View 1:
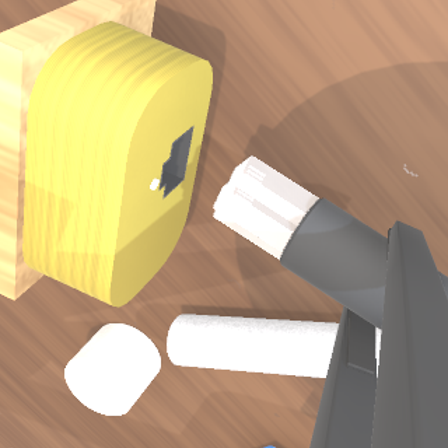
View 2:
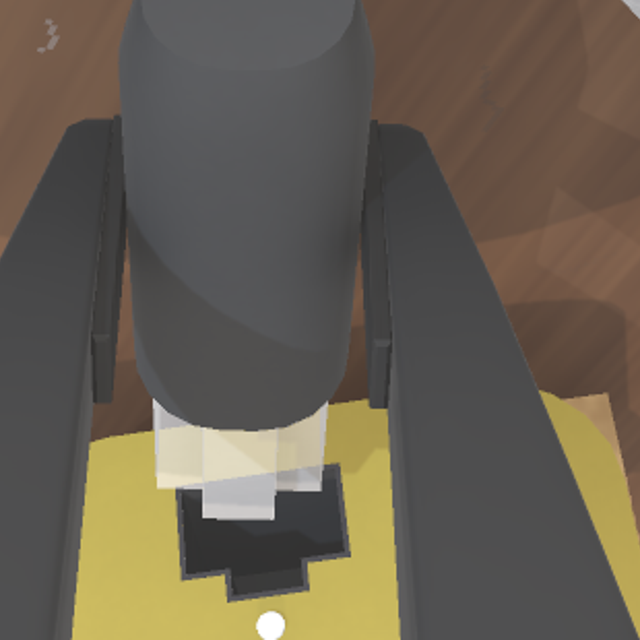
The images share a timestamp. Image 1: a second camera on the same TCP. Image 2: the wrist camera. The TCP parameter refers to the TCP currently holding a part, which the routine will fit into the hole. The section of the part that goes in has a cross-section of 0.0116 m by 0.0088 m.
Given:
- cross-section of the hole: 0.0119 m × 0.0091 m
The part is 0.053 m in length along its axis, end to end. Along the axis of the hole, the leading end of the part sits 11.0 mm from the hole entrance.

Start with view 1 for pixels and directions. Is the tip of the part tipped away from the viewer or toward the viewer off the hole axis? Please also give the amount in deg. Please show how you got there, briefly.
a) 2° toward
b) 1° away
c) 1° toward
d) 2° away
If it were straight, the part would be seen about 75° from end-on
It's seen about 77° from end-on
Its rear end leans 77 - 75 = 2° away from the viewer, so its tip points toward the viewer
Answer: a

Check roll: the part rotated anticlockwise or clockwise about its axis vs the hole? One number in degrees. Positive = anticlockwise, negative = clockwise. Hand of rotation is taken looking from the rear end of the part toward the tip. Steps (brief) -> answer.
Across its tip, its midline runs from [220, 209] to [243, 161]
Matched to the hole, that would run from [222, 207] to [241, 162]
So it's rolled about 6° clockwise
Answer: -6

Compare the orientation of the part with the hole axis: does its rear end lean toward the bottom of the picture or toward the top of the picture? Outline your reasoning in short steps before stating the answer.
Tip at [231, 185]
30 mm back along its center line: [369, 274]
If it were straight, that would be at [381, 251]
The difference has a component of 26.1 px toward the bottom of the picture
At about 5.57 px/mm, that's 26.1 / 5.57 = 4.7 mm
Its rear end leans asin(4.7 / 30) = 9° that way, so its tip points toward the top of the picture
Answer: Down

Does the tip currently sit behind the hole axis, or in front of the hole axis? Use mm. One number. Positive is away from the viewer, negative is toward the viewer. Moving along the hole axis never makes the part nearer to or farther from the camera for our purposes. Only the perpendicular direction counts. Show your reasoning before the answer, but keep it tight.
View 1: tip at [231, 185], hole at [178, 162]
View 2: tip at [239, 448], hole at [261, 521]
Let g be the gap along the axis, d the offset away from view 1's camera, and s the offset downward in view 1
s ≈ 0.0 mm
In view 1 it looks 10.4 mm out along the axis: 0.94 g + 0.34 d = 10.4
In view 2 it looks -0.1 mm across the axis (right is positive): 0.74 d + 0.67 s = -0.1
Solving: g = 11.1 mm, d = -0.1 mm
Answer: -0.1

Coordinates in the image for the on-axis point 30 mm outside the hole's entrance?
[326, 227]

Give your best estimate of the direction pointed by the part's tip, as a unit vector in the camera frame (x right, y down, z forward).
[-0.84, -0.54, 0.06]

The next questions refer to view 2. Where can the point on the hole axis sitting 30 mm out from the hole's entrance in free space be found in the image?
[198, 303]

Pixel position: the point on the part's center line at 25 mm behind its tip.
[242, 266]

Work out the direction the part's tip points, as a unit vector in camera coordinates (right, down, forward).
[-0.01, 0.65, 0.76]

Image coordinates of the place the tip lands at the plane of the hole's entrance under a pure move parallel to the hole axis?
[260, 521]

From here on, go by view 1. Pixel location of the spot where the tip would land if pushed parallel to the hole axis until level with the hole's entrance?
[178, 162]
